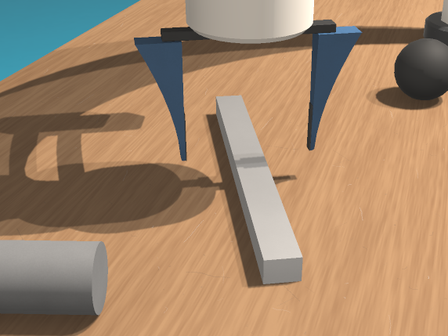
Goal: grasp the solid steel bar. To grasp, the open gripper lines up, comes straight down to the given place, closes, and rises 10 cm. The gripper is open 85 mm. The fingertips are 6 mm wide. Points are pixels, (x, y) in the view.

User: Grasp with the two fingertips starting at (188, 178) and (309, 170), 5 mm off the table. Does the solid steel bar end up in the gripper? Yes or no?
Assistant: Yes
